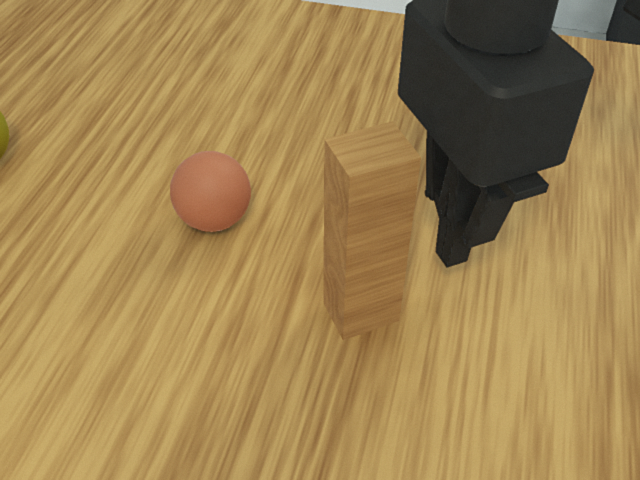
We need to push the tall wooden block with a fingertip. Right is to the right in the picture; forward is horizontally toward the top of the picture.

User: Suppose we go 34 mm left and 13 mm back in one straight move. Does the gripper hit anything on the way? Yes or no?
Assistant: Yes
